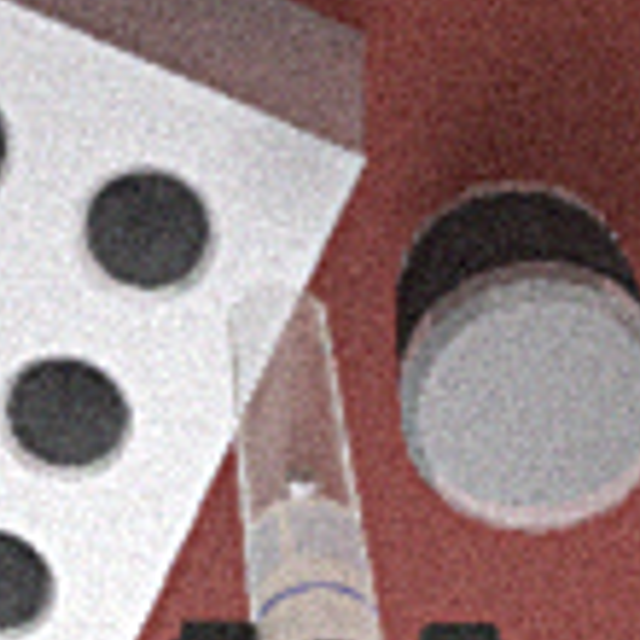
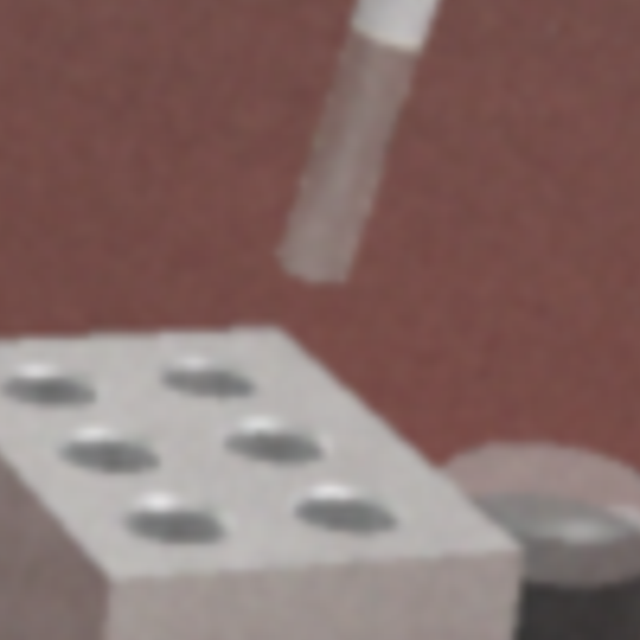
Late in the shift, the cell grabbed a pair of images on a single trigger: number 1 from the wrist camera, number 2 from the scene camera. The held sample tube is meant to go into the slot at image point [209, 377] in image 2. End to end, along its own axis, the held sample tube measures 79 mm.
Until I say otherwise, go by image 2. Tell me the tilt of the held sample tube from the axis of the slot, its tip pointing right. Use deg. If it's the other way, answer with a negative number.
-11
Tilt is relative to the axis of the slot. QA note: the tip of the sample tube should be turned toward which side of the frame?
Right
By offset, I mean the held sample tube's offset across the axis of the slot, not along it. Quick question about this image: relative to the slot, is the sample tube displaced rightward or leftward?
It's displaced rightward.
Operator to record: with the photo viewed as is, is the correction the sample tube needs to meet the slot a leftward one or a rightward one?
Leftward
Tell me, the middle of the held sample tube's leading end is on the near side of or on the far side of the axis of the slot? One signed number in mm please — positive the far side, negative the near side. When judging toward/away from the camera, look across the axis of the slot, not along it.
9
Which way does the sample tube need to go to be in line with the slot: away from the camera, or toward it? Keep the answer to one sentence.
It needs to go toward the camera.
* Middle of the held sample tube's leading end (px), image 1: (276, 322)
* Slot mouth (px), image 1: (145, 234)
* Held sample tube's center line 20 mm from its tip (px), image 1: (289, 426)
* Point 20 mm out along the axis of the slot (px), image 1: (125, 296)
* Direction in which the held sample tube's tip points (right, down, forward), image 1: [-0.12, -0.50, 0.86]
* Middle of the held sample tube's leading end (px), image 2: (311, 268)
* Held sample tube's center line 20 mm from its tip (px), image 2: (349, 148)
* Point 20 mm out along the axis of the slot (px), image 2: (222, 251)
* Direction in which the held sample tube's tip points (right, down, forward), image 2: [-0.28, 0.91, 0.30]
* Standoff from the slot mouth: 16 mm
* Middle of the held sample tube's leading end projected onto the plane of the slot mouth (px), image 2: (300, 366)
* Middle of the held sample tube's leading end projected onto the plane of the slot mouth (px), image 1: (281, 271)
